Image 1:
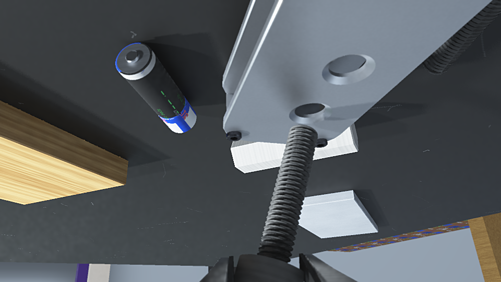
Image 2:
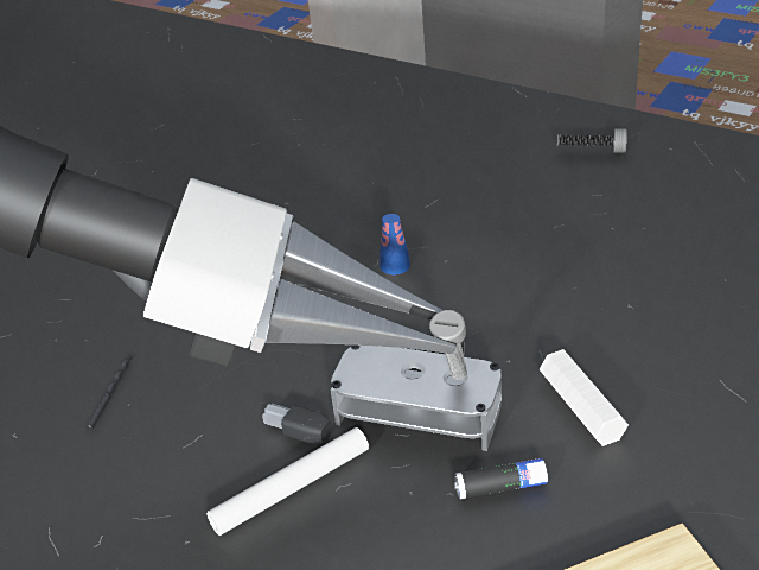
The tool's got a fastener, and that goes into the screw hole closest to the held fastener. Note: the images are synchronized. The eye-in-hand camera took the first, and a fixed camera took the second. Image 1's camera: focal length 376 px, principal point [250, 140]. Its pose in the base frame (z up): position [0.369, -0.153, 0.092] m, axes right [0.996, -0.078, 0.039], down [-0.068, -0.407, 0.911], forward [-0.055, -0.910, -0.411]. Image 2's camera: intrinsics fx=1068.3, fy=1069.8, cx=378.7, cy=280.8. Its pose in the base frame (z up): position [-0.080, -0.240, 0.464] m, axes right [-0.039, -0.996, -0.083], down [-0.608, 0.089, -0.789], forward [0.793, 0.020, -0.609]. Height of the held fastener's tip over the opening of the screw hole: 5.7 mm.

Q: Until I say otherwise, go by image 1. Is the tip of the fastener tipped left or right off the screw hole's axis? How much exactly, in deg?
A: 16° right
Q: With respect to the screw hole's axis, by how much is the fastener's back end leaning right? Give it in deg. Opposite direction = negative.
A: -16
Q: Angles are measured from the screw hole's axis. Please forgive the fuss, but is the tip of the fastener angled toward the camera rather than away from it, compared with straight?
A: No
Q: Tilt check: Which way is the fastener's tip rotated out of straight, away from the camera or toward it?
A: The tip is rotated 9° away from the camera.
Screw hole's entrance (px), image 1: [310, 113]
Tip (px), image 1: [304, 132]
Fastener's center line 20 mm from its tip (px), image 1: [291, 184]
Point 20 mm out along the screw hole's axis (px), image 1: [317, 169]
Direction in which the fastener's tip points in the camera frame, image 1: [0.27, -0.84, 0.48]
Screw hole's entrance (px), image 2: [455, 377]
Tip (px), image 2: [459, 373]
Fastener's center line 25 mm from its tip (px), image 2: [453, 351]
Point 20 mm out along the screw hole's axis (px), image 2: [454, 352]
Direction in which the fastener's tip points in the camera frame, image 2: [0.18, 0.56, 0.81]
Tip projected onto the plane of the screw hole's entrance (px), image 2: [459, 380]
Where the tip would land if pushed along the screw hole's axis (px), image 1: [302, 117]
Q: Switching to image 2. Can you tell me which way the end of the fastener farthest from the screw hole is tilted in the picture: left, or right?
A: Left
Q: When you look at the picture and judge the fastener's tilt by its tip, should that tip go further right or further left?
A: The tip should go further left.
